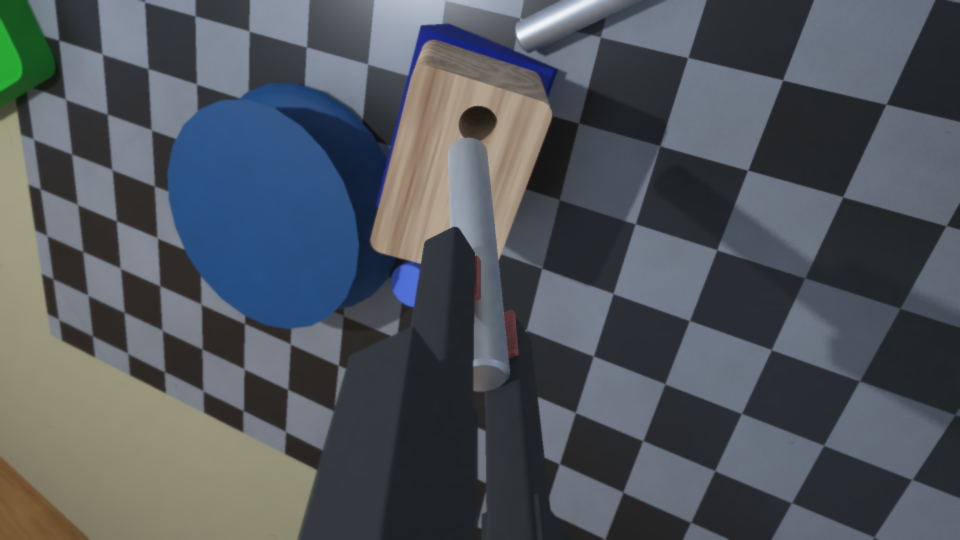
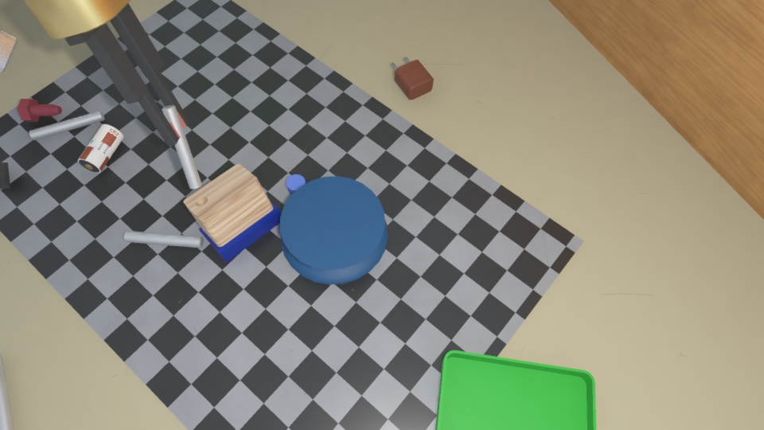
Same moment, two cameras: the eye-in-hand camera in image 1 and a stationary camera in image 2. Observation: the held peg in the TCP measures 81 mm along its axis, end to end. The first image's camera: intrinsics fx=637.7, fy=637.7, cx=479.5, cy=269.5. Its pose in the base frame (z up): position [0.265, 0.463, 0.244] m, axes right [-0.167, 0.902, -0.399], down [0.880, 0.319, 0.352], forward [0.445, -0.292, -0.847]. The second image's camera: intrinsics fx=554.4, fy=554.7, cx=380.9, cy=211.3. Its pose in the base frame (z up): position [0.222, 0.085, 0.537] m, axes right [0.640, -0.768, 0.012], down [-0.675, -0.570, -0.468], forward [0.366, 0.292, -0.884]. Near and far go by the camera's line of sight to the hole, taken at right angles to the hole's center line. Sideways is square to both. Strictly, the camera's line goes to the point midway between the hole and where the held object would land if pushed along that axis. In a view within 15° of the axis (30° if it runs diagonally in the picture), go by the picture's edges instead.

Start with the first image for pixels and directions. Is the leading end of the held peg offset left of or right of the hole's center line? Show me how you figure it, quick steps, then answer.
Tip at (467, 152), hole at (478, 125)
Gap along the axis ≈ 18.8 mm
Pushed straight in, it lands at (468, 132)
Its miss has a component of 9.6 px left
Scale that way ≈ 3.08 px/mm
Offset = 9.6 / 3.08 = 3.1 mm
Final answer: left
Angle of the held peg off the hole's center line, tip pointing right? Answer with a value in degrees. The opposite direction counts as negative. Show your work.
Tip at (467, 152)
50 mm back along its center line: (475, 273)
If it were straight, that would be at (463, 226)
The difference has a component of 13.0 px right
At about 4.18 px/mm, that's 13.0 / 4.18 = 3.1 mm
Its tail end leans asin(3.1 / 50) = 4° that way, so its tip points left
Final answer: -4
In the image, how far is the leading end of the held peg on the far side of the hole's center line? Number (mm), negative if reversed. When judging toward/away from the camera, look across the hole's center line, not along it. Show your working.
The first image: tip at (467, 152), hole at (478, 125)
The second image: tip at (196, 186), hole at (201, 201)
Let g be the gap along the axis, d the offset away from the first image's camera, and s the offset to the right in the first image
s ≈ -3.1 mm
In the first image it looks 8.0 mm out along the axis: 0.3 g + 0.95 d + 0.02 s = 8.0
In the second image it looks 14.8 mm out along the axis: 0.85 g + 0.19 d + 0.5 s = 14.8
Solving: g = 18.7 mm, d = 2.6 mm
Final answer: 2.6
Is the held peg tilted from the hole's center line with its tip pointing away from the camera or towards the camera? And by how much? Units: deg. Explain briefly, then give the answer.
If it were straight, the held peg would be seen about 20° from end-on
It's seen about 36° from end-on
Its tail end leans 36 - 20 = 16° away from the camera, so its tip points towards the camera
Final answer: towards, 16 degrees
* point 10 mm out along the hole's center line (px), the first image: (478, 135)
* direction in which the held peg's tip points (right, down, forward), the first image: [-0.05, -0.72, 0.69]
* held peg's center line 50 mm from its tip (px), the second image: (179, 138)
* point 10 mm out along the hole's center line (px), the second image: (196, 194)
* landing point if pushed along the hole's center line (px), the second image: (205, 200)
